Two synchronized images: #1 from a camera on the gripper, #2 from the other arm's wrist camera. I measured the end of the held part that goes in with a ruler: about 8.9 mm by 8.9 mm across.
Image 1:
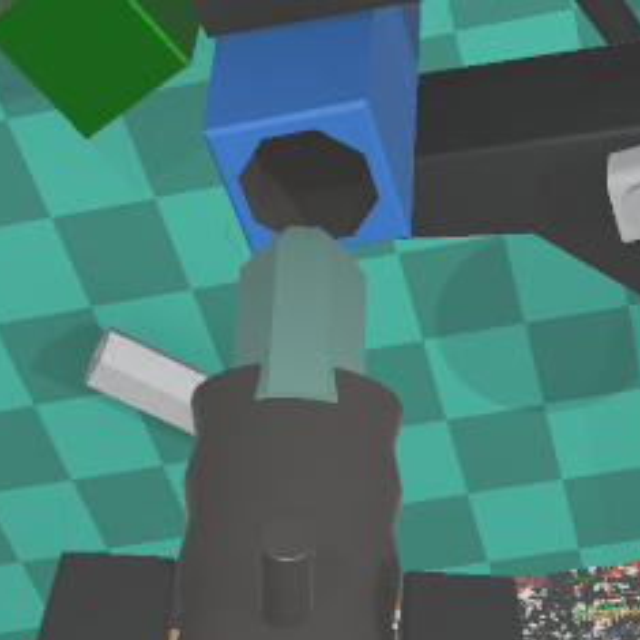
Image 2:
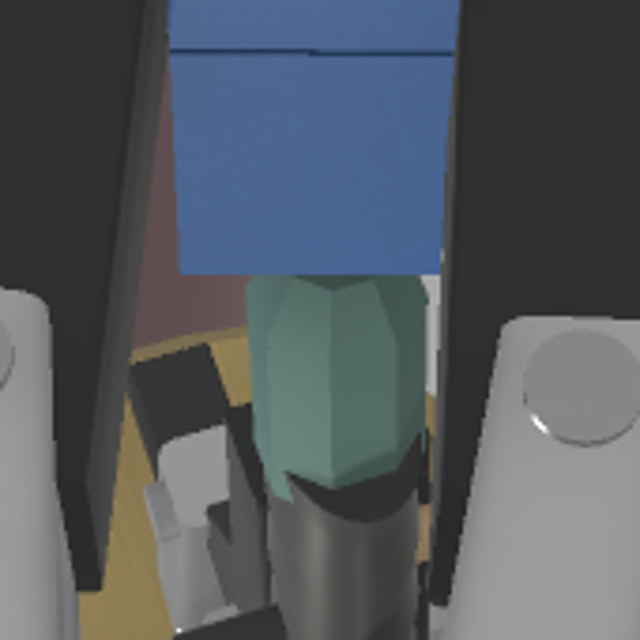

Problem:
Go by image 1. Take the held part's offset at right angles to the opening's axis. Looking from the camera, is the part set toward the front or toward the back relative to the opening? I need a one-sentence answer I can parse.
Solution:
It is set toward the back.

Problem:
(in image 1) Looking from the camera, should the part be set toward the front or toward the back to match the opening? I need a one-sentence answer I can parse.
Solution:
It should be set toward the front.

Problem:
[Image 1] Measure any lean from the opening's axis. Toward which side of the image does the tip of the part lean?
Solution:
Left

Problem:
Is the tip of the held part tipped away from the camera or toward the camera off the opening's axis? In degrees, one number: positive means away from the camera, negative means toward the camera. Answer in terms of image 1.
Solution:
-1
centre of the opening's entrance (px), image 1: (308, 188)
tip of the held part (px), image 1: (305, 256)
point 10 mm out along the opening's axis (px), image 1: (300, 277)
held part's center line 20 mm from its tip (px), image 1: (295, 457)
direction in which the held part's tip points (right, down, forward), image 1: [-0.02, -0.82, 0.57]
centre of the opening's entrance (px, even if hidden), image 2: (311, 178)
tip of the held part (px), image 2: (336, 246)
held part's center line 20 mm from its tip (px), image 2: (340, 462)
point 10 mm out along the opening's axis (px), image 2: (309, 296)
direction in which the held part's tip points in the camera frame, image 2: [0.06, -0.69, -0.72]
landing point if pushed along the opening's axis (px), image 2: (338, 173)
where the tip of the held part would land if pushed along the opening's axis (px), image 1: (310, 203)

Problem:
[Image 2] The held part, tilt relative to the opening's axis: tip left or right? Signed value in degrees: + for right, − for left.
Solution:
-2

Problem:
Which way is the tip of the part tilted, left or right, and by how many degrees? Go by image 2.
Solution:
Left, 2 degrees
